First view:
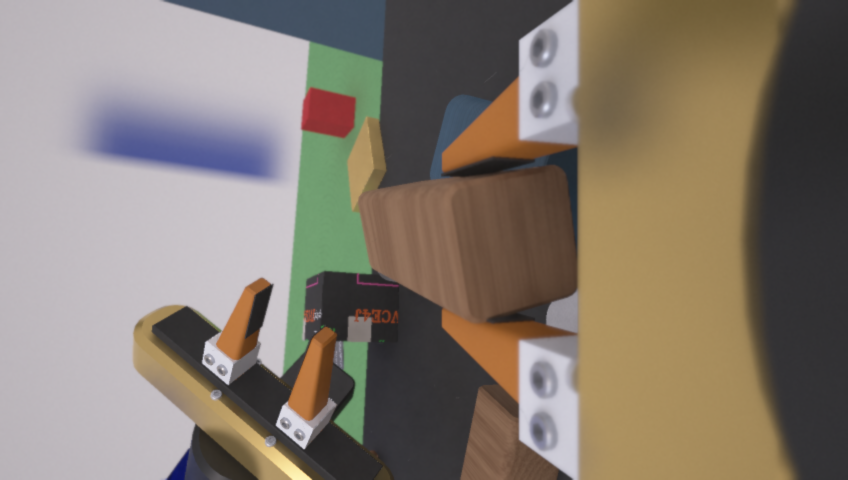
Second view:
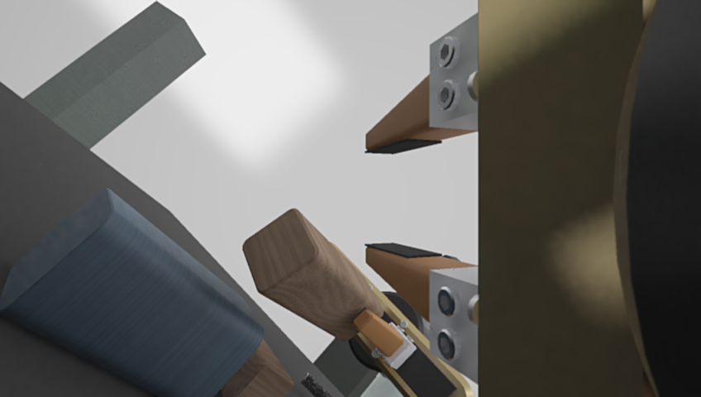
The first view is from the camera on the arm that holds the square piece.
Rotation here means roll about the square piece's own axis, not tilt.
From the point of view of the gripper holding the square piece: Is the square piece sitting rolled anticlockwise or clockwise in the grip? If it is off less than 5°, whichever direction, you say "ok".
anticlockwise
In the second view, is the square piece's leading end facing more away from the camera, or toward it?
toward
